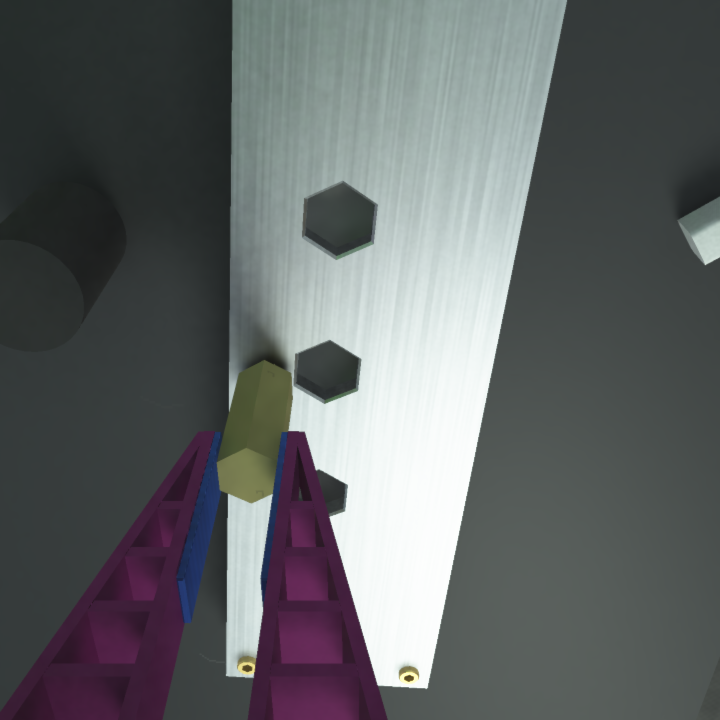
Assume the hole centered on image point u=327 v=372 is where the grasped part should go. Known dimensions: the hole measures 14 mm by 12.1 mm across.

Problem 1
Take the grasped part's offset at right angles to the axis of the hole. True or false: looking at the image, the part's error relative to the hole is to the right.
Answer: False
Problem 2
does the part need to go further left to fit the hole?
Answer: no
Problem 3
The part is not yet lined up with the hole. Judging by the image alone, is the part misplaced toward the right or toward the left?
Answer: Toward the left
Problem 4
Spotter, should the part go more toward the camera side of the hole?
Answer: Yes
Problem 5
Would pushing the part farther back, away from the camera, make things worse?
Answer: Yes
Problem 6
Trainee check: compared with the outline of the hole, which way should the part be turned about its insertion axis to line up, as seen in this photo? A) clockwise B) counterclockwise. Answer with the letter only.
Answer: A
